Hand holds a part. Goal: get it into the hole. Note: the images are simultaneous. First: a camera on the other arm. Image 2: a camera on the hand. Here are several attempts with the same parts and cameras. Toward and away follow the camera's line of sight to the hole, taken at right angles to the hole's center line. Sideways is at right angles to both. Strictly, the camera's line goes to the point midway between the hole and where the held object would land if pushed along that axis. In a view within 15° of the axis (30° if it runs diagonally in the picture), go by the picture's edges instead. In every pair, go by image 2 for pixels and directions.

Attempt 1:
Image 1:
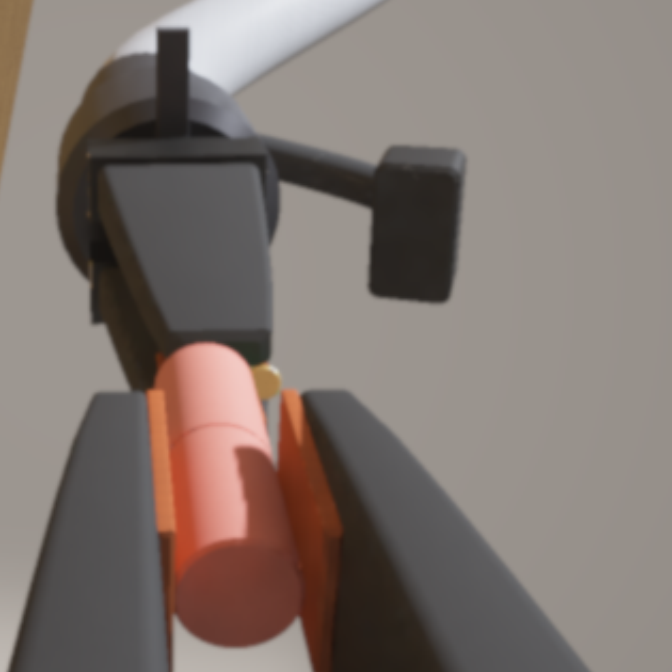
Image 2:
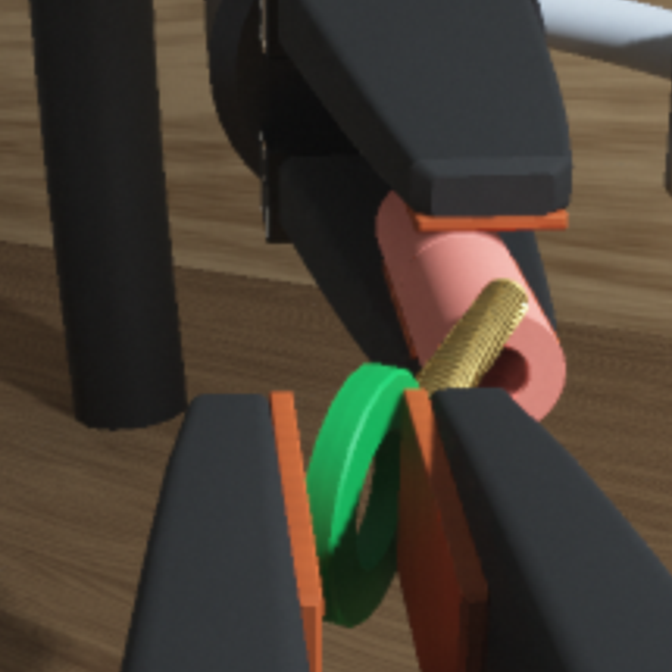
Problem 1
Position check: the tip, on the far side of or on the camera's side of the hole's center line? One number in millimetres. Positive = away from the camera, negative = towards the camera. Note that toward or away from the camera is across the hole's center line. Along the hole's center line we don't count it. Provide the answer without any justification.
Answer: -8.0
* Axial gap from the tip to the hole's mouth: 1.2 mm

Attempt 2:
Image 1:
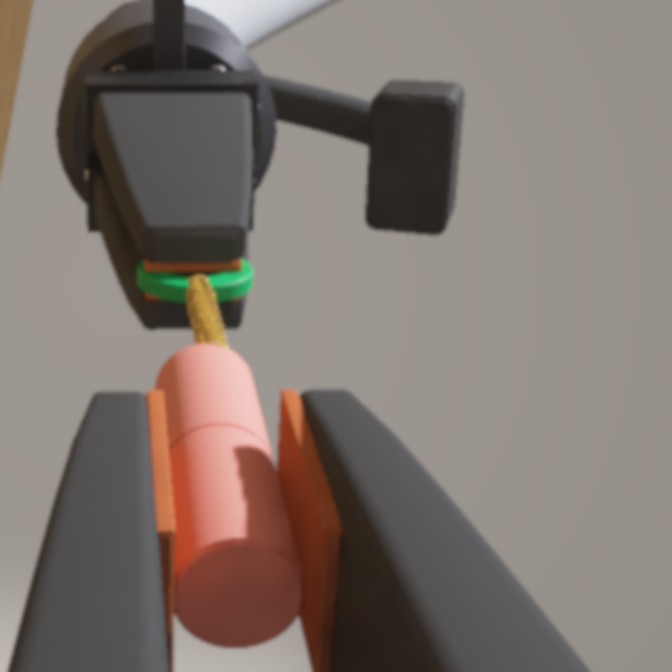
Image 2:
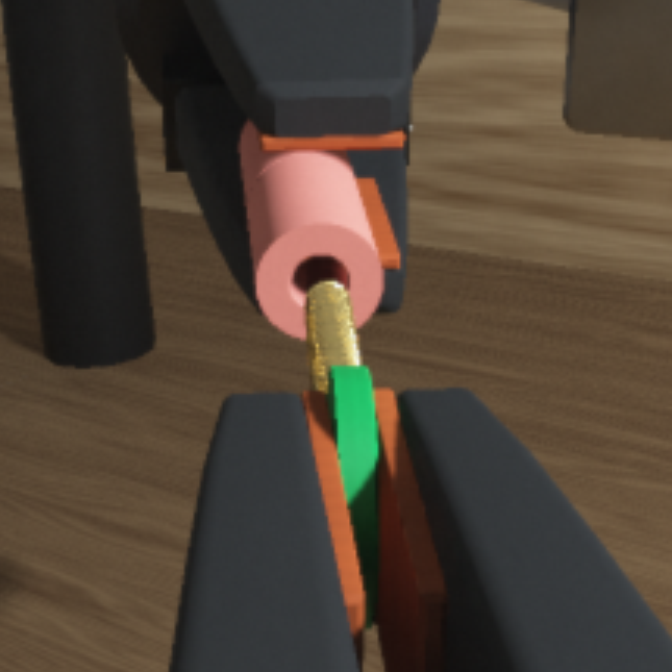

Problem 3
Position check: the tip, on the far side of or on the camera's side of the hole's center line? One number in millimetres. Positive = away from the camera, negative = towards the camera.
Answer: -2.4
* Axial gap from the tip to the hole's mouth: 10.8 mm

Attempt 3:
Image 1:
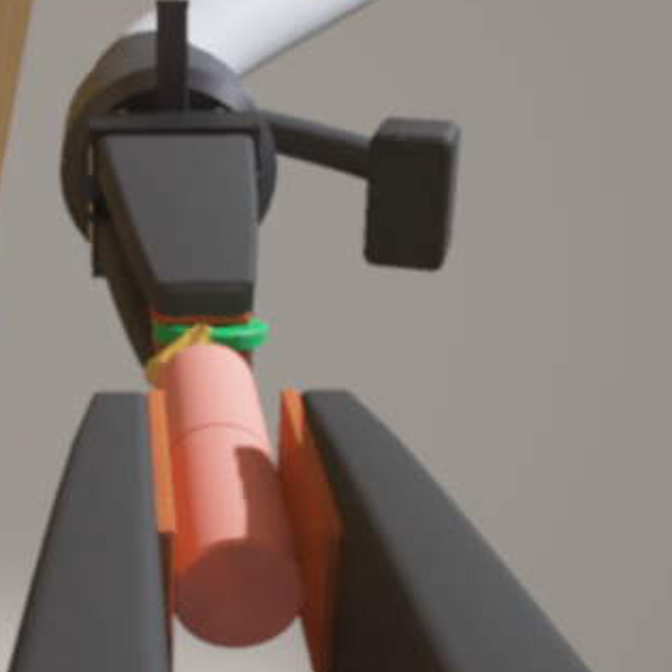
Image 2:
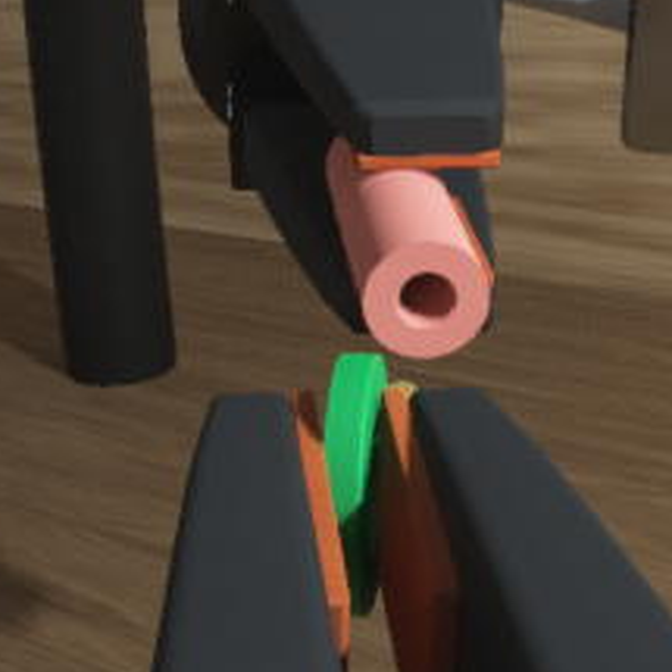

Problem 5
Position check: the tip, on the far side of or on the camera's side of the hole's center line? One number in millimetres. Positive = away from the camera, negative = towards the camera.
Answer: 4.3
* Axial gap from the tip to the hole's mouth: 13.4 mm

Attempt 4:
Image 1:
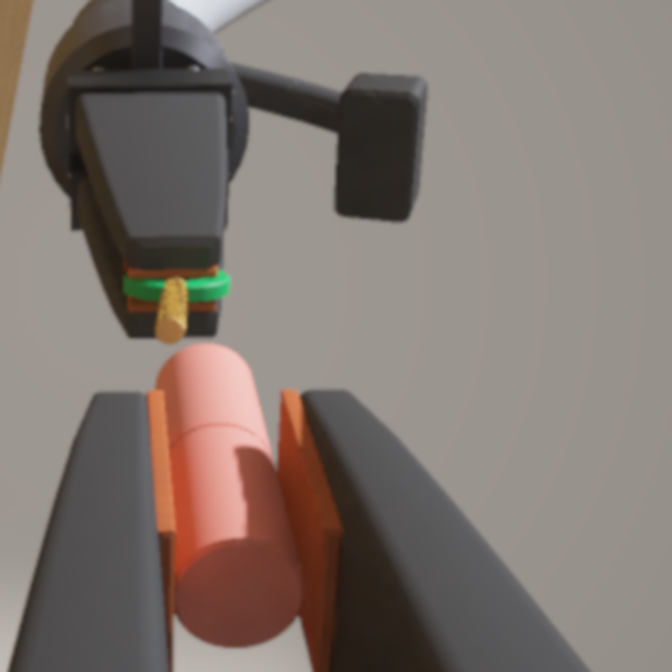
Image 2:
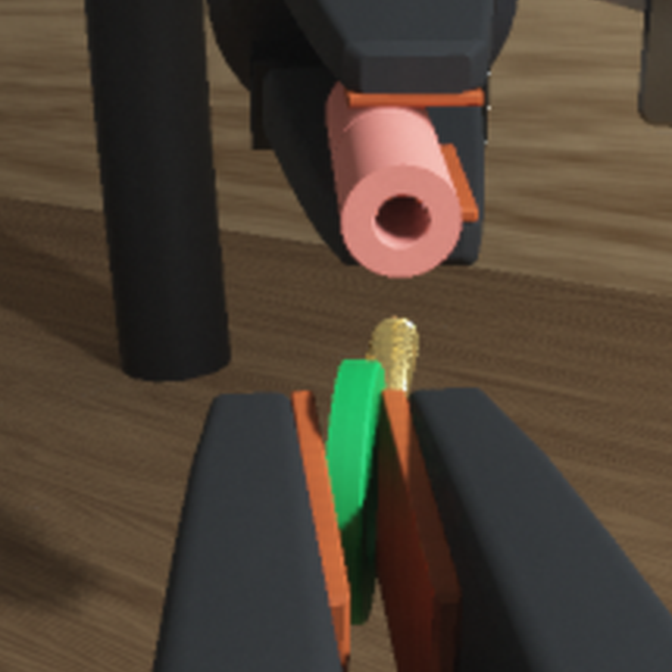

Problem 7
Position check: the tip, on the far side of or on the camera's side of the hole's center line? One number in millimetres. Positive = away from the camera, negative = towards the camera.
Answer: 2.9
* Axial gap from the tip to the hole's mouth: 26.0 mm

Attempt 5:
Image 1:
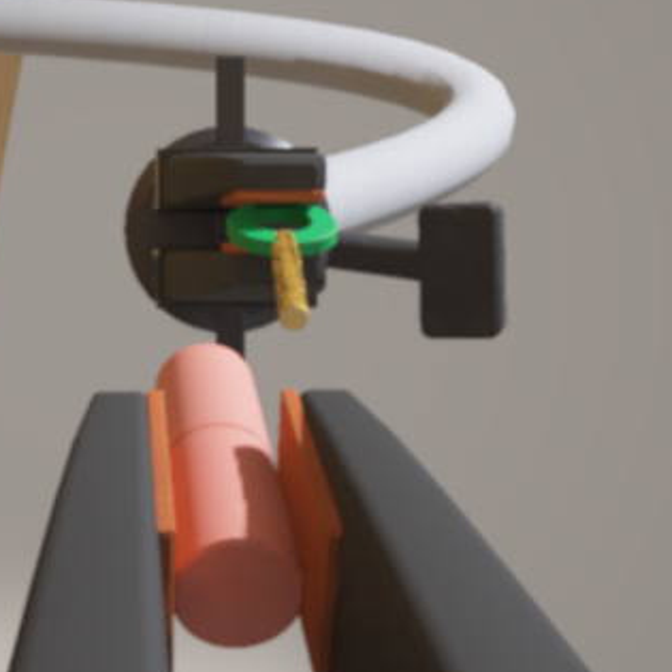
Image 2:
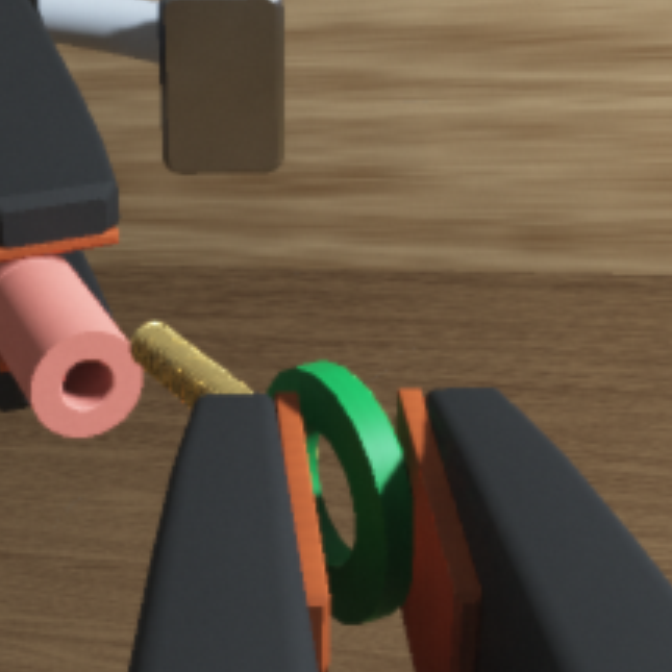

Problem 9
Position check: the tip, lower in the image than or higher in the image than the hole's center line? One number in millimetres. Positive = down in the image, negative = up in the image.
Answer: -16.7
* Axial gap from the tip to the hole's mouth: 25.0 mm

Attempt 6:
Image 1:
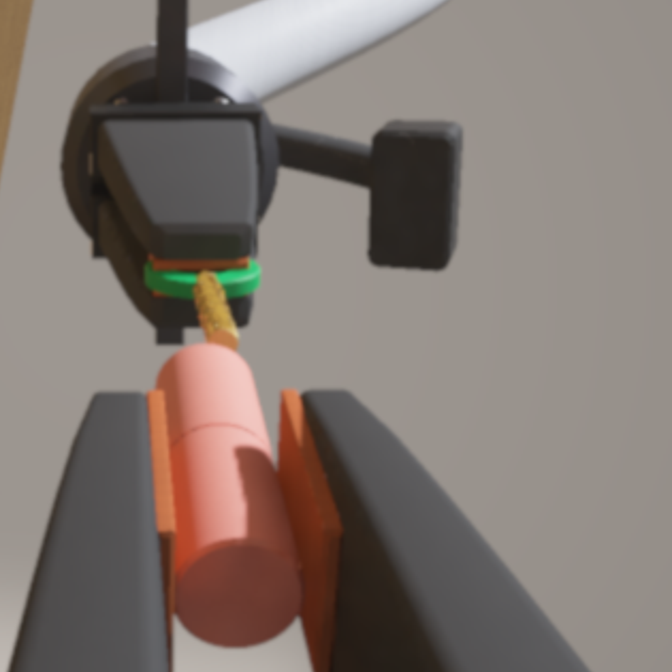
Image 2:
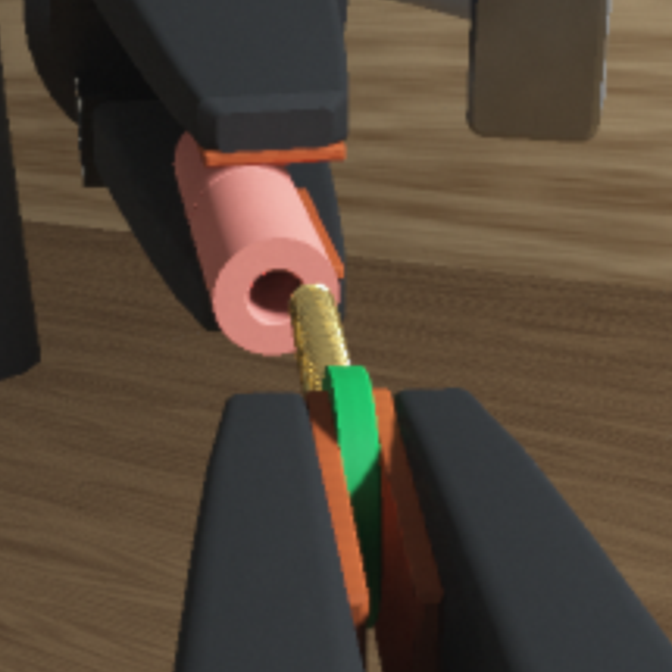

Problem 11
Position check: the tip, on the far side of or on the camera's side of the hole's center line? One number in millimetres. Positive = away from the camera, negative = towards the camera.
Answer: -2.8
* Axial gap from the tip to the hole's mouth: 10.8 mm
